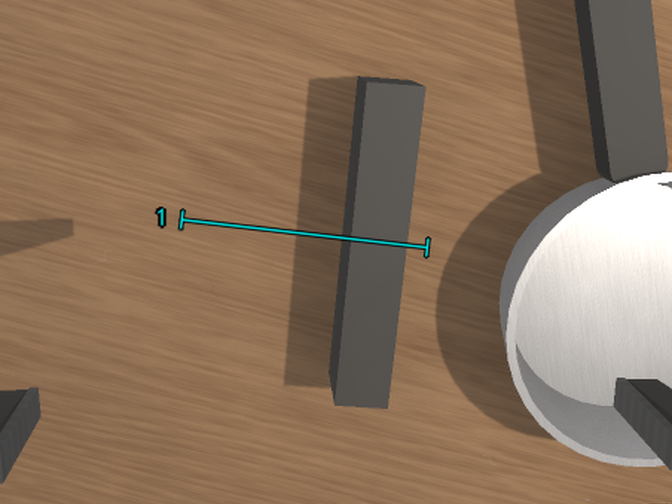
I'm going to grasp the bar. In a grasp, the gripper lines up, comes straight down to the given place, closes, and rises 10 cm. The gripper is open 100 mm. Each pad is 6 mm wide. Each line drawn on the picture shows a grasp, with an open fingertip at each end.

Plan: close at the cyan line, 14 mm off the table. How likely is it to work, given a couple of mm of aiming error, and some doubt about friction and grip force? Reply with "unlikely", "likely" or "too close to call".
likely
